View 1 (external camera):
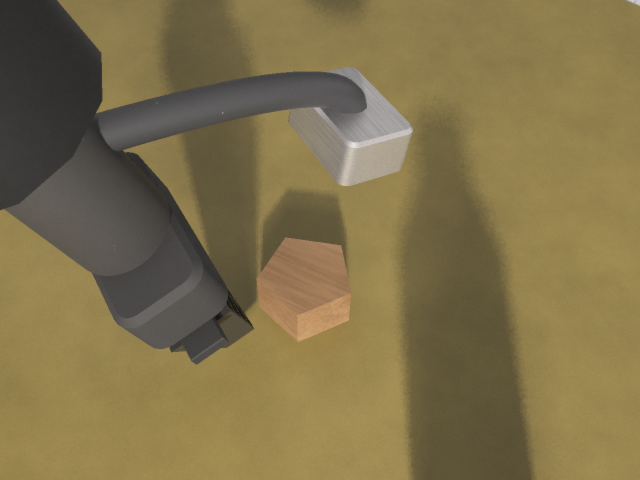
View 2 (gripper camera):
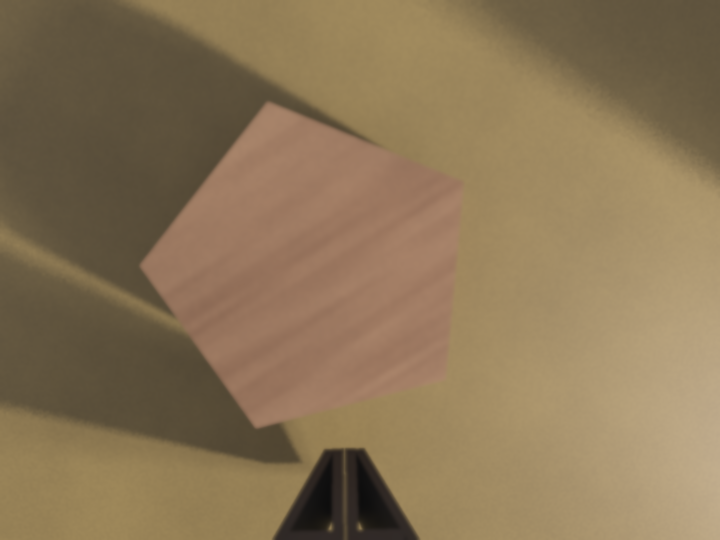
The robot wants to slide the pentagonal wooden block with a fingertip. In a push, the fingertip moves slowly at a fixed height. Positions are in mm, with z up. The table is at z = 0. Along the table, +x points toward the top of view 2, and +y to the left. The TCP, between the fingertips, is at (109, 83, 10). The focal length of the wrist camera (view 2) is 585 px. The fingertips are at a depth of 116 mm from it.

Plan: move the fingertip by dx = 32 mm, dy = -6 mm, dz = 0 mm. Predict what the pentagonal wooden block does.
It slides, and turns counterclockwise by about 15° (seen from above).

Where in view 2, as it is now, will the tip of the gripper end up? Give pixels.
(374, 325)

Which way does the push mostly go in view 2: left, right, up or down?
up

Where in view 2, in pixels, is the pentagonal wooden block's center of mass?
(318, 261)

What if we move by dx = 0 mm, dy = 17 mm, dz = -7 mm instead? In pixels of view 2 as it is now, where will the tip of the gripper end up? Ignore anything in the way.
(261, 465)
